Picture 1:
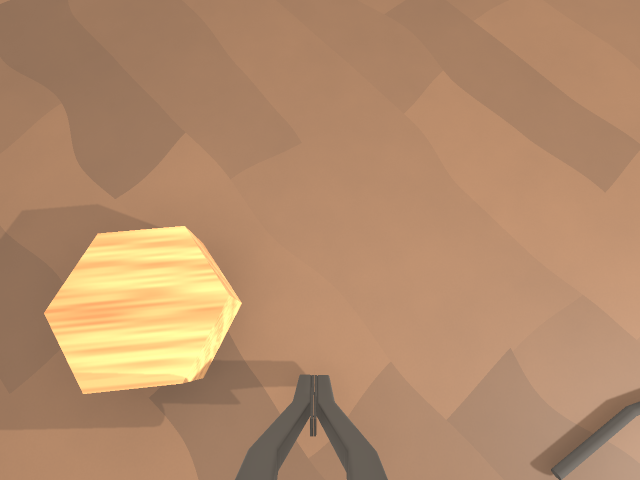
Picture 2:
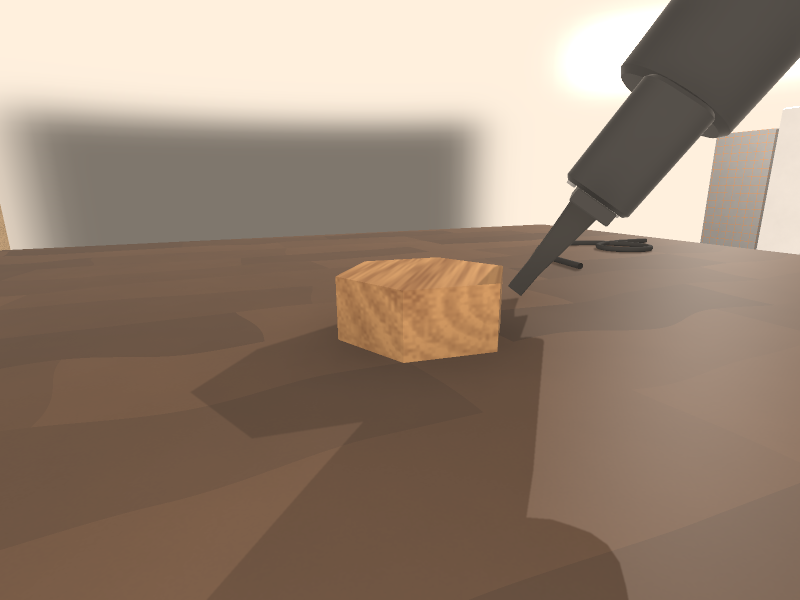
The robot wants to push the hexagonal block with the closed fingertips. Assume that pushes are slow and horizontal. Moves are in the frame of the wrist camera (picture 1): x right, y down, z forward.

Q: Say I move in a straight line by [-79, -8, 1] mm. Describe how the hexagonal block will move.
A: It slides, and turns clockwise by about 35° (seen from above).

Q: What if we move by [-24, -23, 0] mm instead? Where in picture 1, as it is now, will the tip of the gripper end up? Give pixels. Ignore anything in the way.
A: [262, 334]
